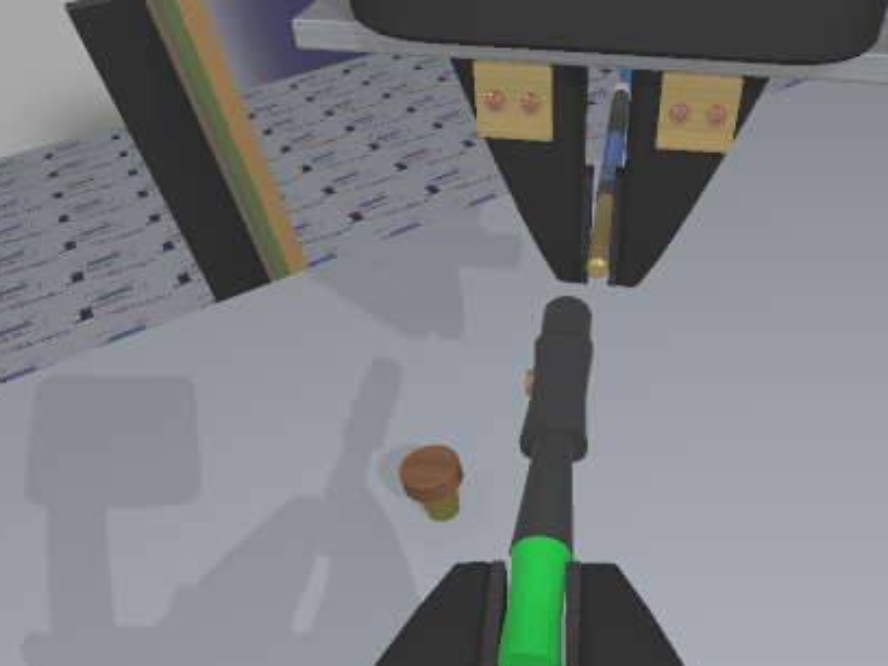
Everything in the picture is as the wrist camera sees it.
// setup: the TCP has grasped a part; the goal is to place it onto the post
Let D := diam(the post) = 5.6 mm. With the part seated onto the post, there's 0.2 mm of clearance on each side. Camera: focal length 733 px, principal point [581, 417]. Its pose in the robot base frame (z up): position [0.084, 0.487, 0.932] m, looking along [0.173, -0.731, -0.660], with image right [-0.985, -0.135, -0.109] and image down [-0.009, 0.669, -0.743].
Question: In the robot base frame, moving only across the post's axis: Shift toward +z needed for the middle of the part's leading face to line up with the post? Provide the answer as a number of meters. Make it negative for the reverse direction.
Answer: -0.002

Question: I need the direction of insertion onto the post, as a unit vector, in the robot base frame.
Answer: [0.05, -1.00, -0.01]

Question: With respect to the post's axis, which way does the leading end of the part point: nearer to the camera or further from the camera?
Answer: Nearer

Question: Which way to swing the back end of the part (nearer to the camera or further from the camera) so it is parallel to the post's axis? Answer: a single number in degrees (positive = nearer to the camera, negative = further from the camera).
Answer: 3

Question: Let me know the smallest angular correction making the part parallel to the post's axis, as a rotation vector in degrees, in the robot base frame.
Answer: [3, 0, -2]

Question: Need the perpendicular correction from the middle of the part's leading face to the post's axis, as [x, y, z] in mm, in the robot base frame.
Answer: [-5.0, -0.2, -2.0]

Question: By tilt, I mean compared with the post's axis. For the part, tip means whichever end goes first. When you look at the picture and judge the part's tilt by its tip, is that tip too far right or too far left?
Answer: The tip is too far left.

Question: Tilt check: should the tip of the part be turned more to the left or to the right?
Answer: right
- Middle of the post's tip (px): [596, 270]
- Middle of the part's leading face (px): [567, 315]
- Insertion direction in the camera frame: [0.09, -0.66, 0.75]
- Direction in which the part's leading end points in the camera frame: [0.05, -0.70, 0.71]
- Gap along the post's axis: 0.024 m
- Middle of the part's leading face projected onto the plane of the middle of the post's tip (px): [576, 264]
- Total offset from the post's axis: 0.005 m
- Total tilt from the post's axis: 4°
